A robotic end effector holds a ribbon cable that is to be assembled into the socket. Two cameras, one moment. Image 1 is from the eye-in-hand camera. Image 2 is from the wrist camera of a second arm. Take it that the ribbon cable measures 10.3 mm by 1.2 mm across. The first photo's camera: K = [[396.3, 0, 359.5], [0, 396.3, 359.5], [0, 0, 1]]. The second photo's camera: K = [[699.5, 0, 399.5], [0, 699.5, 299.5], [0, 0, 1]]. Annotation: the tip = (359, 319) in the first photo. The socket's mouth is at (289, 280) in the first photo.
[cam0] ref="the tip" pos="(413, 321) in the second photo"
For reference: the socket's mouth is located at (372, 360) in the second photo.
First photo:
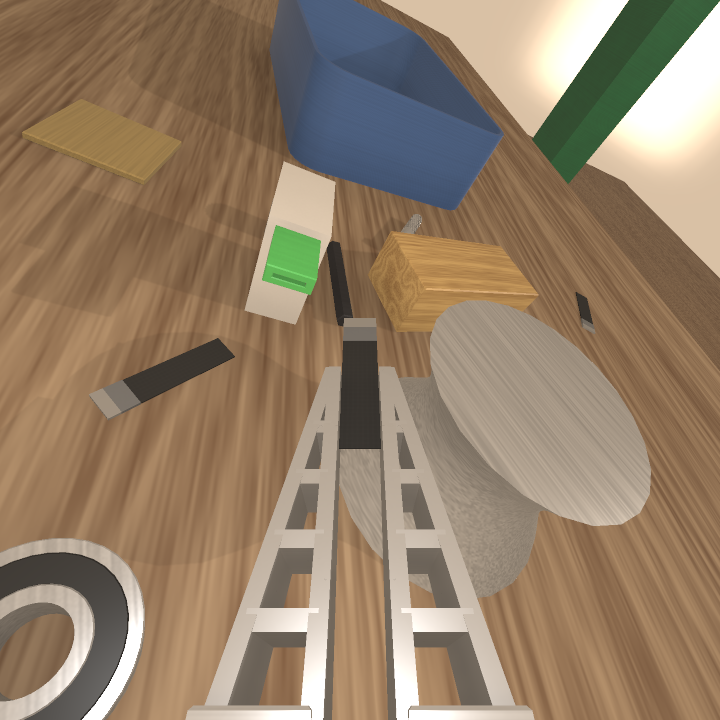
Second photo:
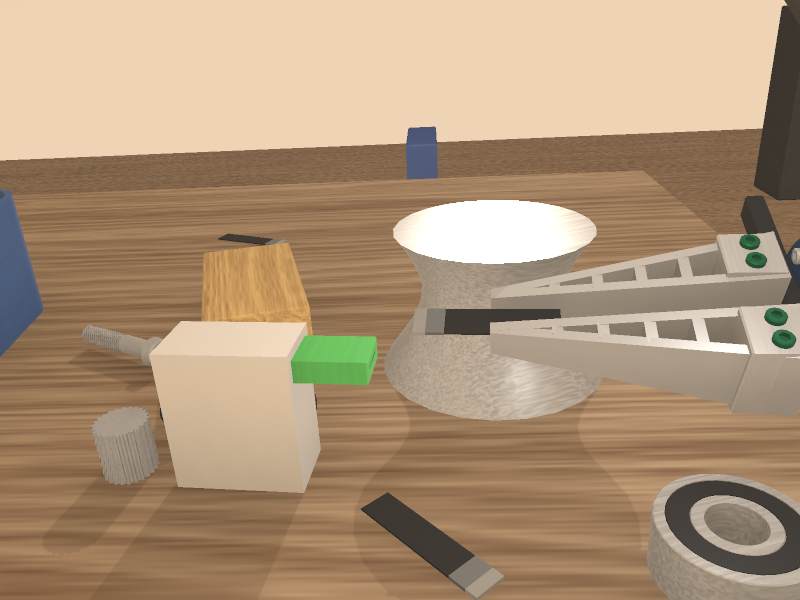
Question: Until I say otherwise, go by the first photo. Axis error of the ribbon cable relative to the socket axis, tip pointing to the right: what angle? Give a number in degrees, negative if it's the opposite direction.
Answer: 0
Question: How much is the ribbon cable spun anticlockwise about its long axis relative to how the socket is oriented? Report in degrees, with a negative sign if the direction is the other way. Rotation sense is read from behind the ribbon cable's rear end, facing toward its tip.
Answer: +23
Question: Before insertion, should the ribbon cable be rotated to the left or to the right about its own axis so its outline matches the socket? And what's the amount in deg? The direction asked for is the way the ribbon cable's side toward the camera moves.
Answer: right, 23°
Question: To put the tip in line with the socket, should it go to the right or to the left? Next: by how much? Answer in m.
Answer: left, 0.0236 m
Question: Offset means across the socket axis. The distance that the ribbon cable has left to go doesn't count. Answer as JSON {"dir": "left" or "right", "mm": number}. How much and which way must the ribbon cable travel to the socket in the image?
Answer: {"dir": "left", "mm": 23.6}
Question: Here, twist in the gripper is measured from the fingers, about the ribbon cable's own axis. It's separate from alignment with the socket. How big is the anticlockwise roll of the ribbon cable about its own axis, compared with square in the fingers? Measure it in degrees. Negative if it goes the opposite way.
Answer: 0
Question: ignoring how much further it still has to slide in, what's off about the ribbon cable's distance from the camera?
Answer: it's too far
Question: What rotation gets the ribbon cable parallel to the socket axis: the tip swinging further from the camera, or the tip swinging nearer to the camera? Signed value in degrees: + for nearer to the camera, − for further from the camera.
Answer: +1
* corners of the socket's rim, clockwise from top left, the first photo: (273, 273), (306, 283), (304, 287), (272, 277)
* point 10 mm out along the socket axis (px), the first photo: (285, 301)
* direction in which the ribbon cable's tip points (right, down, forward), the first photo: [0.00, -0.75, 0.66]
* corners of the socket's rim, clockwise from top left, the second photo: (375, 349), (375, 353), (369, 371), (369, 366)
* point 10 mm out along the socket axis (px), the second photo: (406, 360)
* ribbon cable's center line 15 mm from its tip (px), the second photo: (460, 321)
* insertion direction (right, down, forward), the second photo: [-0.99, -0.01, 0.14]
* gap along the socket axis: 0.0095 m
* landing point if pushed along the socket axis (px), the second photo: (384, 321)
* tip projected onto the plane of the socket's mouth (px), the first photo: (359, 299)
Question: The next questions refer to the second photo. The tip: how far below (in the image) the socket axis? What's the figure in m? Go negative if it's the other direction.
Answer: -0.0120
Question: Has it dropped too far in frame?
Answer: No
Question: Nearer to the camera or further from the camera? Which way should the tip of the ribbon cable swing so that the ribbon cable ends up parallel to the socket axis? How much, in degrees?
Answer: nearer, 1°
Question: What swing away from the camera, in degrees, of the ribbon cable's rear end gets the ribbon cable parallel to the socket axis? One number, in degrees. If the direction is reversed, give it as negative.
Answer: +1
